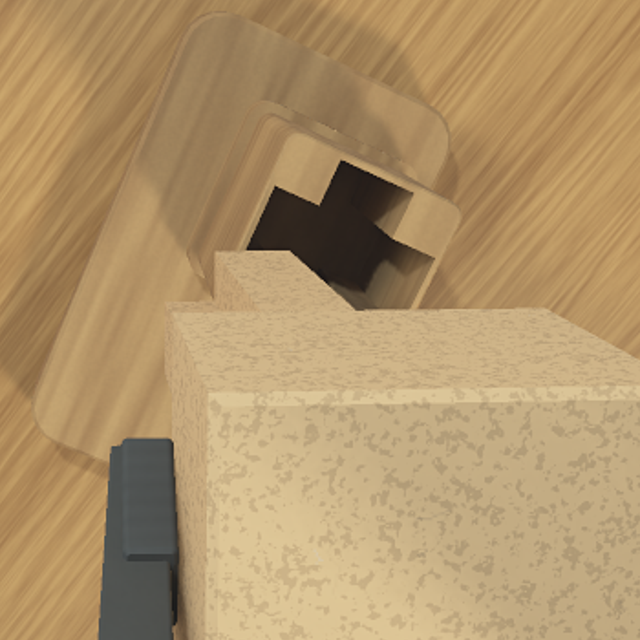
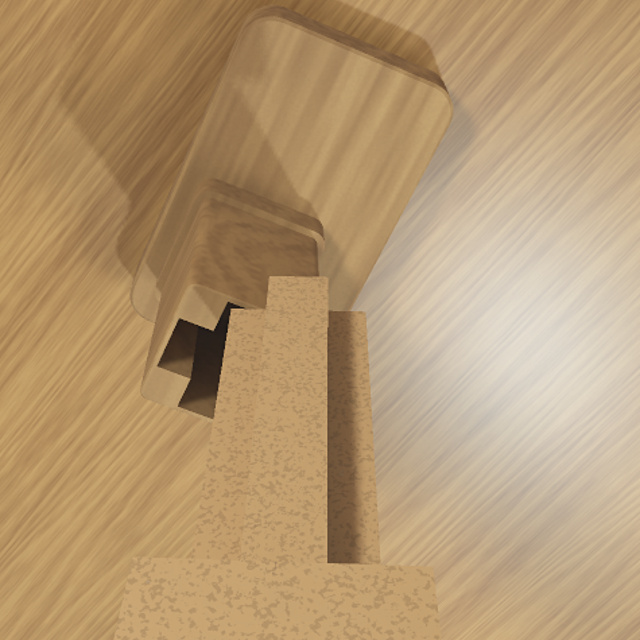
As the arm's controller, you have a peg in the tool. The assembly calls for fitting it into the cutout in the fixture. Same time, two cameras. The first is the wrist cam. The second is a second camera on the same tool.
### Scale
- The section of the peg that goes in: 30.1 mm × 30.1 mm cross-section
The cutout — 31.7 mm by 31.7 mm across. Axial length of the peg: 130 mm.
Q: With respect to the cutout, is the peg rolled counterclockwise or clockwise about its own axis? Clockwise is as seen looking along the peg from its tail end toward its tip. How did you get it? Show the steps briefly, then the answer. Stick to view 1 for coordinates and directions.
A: Across its tip, its midline runs from [171, 336] to [327, 334]
Matched to the cutout, that would run from [177, 305] to [319, 365]
So it's rolled about 24° counterclockwise
Final answer: counterclockwise
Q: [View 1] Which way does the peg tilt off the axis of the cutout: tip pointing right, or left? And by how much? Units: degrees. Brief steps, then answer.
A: Tip at [249, 335]
50 mm back along its center line: [295, 404]
If it were straight, that would be at [282, 412]
The difference has a component of 12.4 px right
At about 6.93 px/mm, that's 12.4 / 6.93 = 1.8 mm
Its tail end leans asin(1.8 / 50) = 2° that way, so its tip points left
Final answer: 2° left
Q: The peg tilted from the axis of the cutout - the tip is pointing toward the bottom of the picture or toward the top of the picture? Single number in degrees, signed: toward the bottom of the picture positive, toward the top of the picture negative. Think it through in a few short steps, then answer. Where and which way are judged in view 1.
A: Tip at [249, 335]
50 mm back along its center line: [295, 404]
If it were straight, that would be at [282, 412]
The difference has a component of 7.9 px toward the top of the picture
At about 6.73 px/mm, that's 7.9 / 6.73 = 1.2 mm
Its tail end leans asin(1.2 / 50) = 1° that way, so its tip points toward the bottom of the picture
Final answer: 1
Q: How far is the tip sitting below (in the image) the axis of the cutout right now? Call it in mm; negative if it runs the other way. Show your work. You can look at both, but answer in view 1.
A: Tip at [249, 335], cutout at [338, 259]
Gap along the axis ≈ 4.9 mm
Pushed straight in, it lands at [246, 329]
Its miss has a component of 69.0 px toward the bottom of the picture
Scale that way ≈ 5.56 px/mm
Offset = 69.0 / 5.56 = 12.4 mm
Final answer: 12.4
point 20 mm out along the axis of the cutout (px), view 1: [356, 280]
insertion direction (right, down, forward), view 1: [-0.05, -0.34, 0.94]
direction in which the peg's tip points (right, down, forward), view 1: [-0.08, -0.32, 0.95]
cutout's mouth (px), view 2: [230, 365]
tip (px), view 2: [298, 331]
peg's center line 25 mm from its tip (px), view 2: [295, 398]
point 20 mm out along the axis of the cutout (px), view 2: [225, 416]
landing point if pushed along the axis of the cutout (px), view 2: [298, 320]
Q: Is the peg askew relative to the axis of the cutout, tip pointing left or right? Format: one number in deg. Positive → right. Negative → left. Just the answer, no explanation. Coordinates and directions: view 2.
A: 2
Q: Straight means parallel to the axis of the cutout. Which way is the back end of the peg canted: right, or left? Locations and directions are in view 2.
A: It's canted left.
